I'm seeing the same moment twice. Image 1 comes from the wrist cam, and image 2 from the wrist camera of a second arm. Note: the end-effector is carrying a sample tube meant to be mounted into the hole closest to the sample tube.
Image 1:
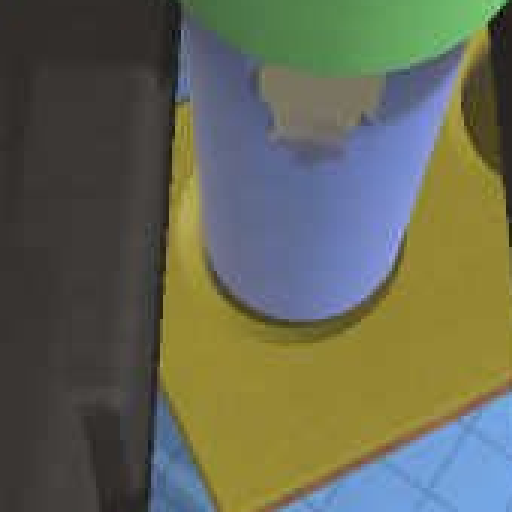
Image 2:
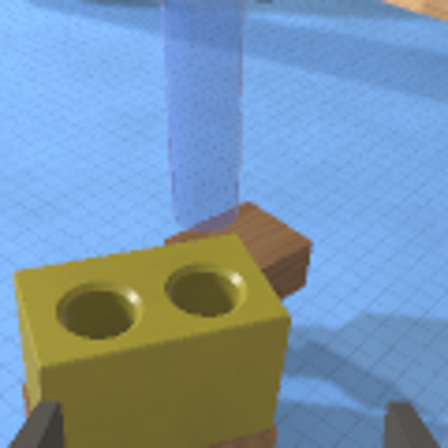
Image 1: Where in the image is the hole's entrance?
(291, 229)

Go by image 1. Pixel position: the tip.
(302, 224)

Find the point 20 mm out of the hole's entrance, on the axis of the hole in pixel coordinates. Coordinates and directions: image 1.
(283, 205)

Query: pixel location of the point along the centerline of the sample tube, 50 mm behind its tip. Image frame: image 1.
(320, 59)

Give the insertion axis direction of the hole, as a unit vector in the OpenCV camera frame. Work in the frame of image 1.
[0.01, 0.23, 0.97]

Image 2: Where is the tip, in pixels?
(205, 212)

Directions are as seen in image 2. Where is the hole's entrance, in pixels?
(206, 288)

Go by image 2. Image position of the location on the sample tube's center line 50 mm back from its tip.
(203, 42)

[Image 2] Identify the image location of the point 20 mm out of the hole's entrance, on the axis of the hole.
(210, 232)

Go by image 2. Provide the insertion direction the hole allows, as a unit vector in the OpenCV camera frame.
[-0.07, 0.78, 0.62]

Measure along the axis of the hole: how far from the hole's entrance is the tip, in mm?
25 mm

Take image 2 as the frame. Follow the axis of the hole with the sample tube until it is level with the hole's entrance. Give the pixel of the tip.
(200, 282)

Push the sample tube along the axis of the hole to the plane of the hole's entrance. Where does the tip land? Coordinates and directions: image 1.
(310, 252)

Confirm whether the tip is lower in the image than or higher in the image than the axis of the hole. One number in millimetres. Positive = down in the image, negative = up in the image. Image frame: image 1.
+2

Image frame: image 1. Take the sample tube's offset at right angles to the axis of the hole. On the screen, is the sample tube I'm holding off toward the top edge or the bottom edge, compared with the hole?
bottom

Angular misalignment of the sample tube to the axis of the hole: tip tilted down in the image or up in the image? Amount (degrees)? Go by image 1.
Down, 6°

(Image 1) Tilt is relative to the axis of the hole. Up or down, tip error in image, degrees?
Down 6°

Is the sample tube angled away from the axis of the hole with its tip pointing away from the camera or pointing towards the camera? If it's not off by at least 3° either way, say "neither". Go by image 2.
Away
